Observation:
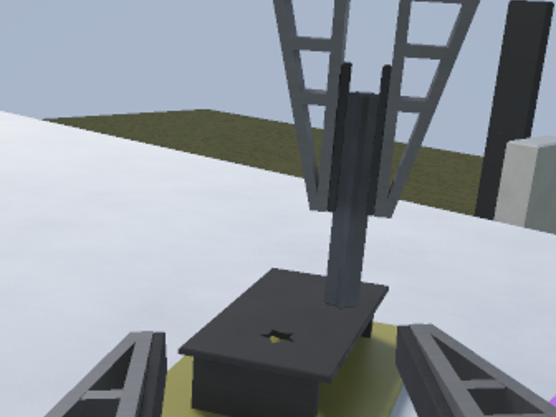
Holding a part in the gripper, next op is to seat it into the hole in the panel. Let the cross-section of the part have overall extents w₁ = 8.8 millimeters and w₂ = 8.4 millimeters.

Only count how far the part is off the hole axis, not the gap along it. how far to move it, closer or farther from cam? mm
farther, 3.1 mm
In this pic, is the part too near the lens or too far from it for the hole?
Too near
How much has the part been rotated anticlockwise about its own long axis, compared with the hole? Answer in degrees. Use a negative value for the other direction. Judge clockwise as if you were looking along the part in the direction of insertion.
9
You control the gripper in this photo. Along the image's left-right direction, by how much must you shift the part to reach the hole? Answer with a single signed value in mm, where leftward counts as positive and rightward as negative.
+15.6 mm
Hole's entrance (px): [278, 336]
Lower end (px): [340, 305]
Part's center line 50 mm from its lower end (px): [362, 107]
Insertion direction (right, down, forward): [-0.06, 0.93, 0.36]
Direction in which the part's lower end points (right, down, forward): [-0.06, 0.93, 0.36]
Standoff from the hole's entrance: 11.6 mm
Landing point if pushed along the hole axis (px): [336, 346]
